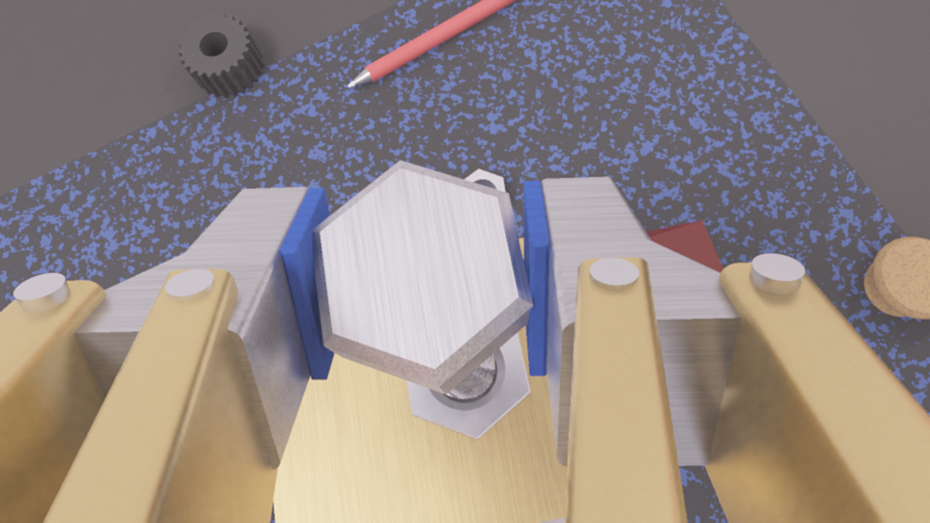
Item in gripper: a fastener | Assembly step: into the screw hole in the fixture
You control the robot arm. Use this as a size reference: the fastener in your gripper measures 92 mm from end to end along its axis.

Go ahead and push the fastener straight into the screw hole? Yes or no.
Yes. It's lined up and straight, so slide it straight in.
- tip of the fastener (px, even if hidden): (464, 367)
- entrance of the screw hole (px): (464, 368)
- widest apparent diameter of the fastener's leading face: 58 px
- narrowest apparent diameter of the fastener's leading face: 57 px
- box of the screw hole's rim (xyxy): [432, 336, 497, 402]
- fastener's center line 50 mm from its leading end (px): (447, 330)
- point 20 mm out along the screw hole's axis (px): (459, 357)
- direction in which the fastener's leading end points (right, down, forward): [0.06, 0.29, 0.96]
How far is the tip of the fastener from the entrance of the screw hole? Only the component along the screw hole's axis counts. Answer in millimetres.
Unclear when looking along the axis: about 0 to 16 mm. A side view would settle it.
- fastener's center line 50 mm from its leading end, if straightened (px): (448, 331)
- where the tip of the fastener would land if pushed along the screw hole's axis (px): (464, 367)
